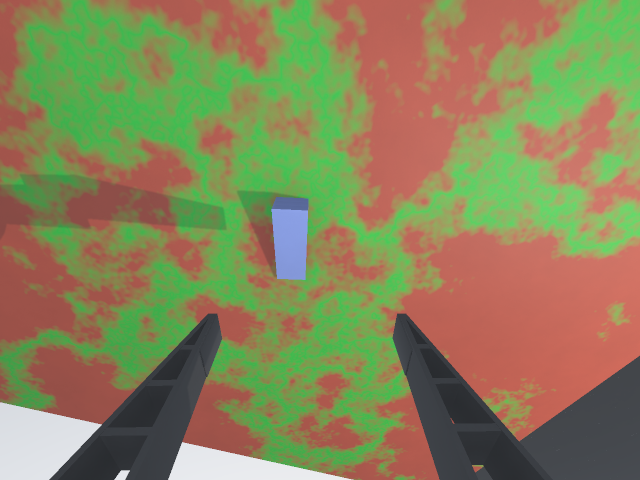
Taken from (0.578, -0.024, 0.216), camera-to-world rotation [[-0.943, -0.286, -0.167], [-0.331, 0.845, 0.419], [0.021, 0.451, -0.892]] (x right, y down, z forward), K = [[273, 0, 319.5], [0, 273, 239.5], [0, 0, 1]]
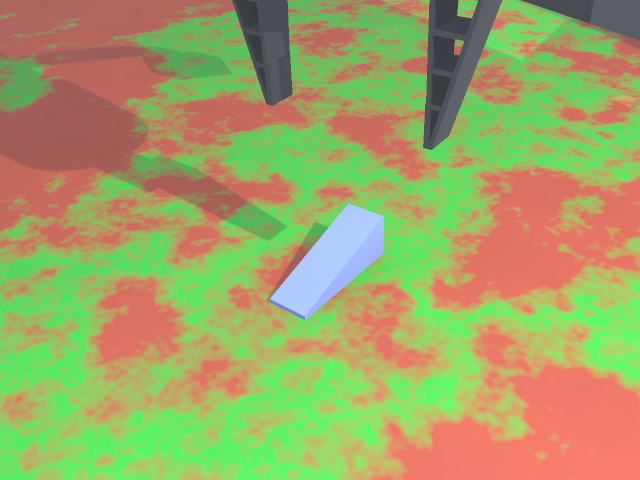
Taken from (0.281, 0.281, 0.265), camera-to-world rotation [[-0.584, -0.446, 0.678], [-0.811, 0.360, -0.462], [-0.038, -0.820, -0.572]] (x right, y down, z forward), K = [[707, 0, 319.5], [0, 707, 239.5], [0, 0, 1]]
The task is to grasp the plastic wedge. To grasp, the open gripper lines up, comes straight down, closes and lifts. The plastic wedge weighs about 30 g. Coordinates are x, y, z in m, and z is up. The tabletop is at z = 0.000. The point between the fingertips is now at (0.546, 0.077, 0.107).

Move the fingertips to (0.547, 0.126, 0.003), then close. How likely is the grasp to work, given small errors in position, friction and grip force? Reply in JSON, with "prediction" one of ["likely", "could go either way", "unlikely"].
{"prediction": "could go either way"}
